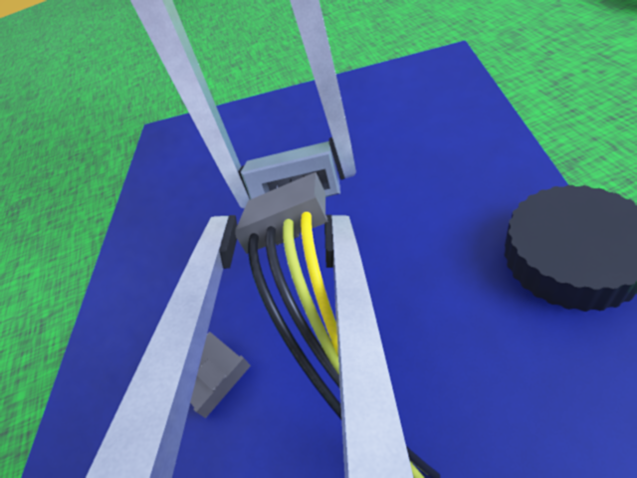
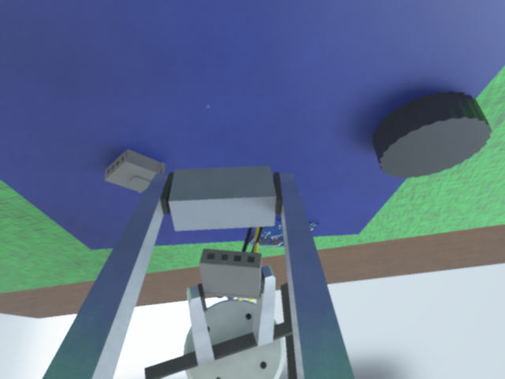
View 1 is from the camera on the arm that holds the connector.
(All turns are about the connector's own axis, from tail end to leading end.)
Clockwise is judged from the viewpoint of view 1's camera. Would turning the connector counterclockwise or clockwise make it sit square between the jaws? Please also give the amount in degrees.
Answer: clockwise, 24°
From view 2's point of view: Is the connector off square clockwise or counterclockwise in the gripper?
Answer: clockwise
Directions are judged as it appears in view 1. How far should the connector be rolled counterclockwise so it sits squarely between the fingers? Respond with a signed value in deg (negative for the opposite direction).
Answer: -24
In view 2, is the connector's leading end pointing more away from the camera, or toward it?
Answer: toward
